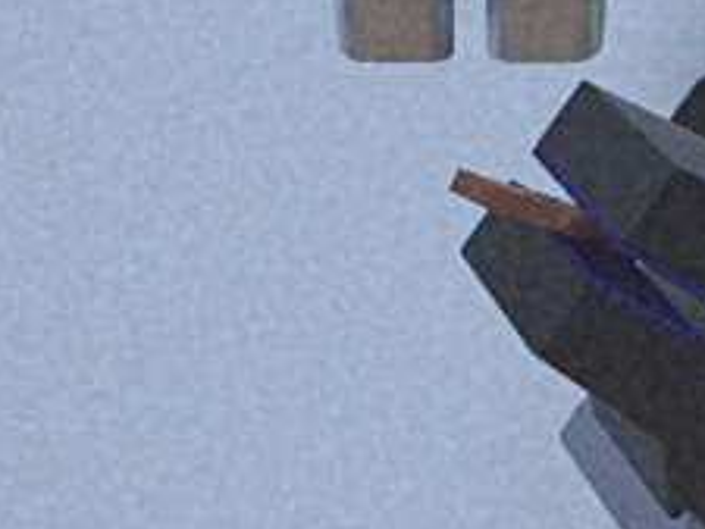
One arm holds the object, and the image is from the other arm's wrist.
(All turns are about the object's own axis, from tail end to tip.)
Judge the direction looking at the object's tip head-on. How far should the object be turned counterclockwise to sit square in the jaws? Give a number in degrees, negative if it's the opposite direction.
-12.8
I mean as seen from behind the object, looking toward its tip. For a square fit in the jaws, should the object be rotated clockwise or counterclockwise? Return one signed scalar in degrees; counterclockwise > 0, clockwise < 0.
+12.8
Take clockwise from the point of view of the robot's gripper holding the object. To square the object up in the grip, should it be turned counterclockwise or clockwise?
Counterclockwise
